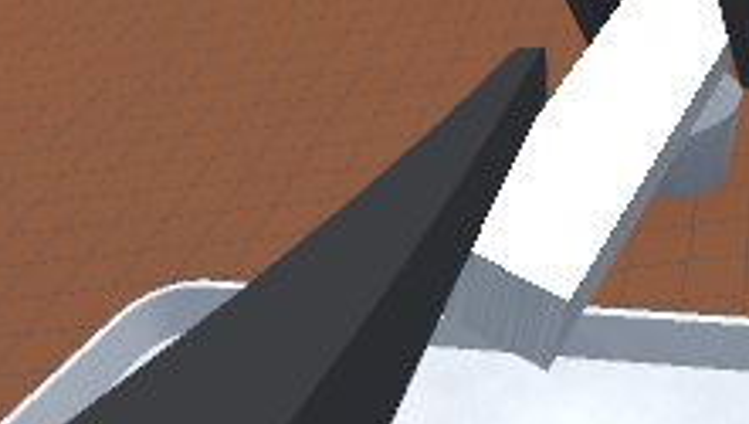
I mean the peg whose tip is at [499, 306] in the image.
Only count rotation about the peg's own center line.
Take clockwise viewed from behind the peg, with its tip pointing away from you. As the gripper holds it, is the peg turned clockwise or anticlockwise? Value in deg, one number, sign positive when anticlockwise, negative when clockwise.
+28
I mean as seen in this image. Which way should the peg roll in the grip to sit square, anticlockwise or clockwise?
anticlockwise
